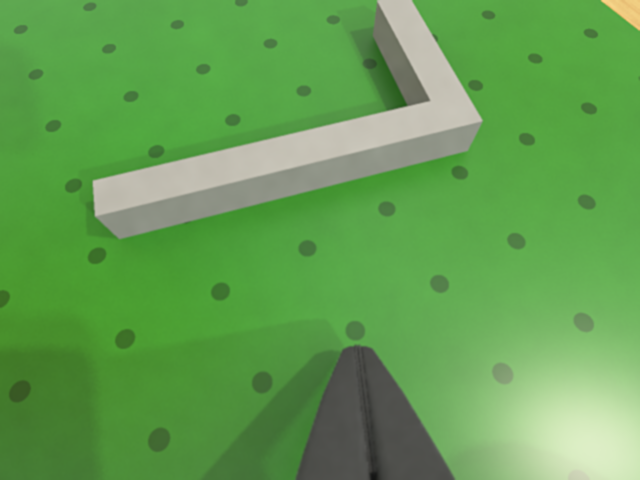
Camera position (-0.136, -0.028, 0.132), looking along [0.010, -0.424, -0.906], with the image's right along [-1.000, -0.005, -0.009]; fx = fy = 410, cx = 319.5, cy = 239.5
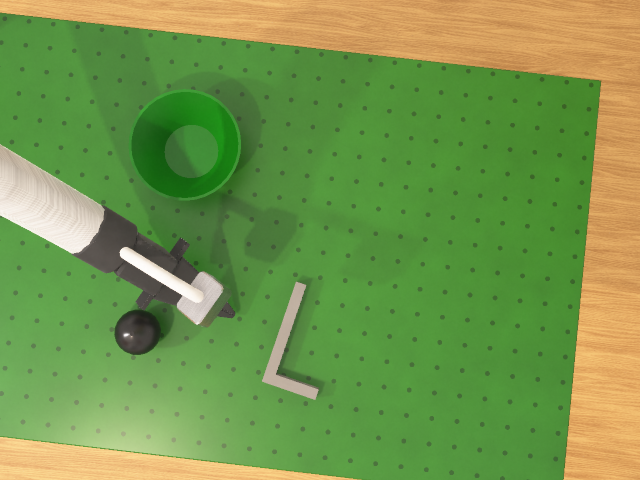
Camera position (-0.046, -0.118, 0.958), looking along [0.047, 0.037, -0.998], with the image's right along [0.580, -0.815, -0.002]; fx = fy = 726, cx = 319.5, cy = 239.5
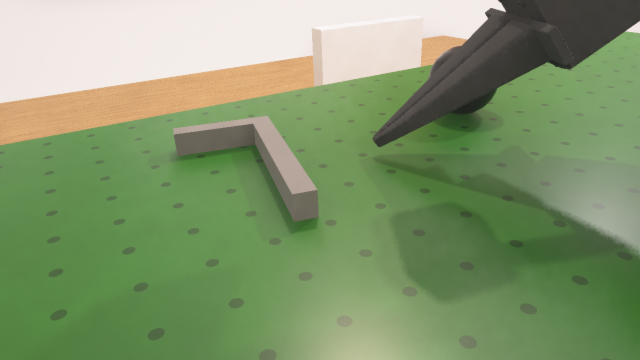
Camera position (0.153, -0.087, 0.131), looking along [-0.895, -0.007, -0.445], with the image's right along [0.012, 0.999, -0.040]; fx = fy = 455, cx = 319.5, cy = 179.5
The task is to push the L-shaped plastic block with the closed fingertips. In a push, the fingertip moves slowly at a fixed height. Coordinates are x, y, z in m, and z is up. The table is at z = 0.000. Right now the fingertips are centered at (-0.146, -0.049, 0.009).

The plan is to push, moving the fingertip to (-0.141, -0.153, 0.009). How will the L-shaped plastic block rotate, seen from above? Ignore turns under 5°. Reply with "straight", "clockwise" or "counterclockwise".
straight

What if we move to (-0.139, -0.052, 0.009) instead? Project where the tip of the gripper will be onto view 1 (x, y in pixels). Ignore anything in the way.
(332, 343)

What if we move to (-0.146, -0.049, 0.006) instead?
(356, 355)

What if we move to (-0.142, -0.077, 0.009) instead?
(341, 264)

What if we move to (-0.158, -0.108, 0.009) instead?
(384, 182)
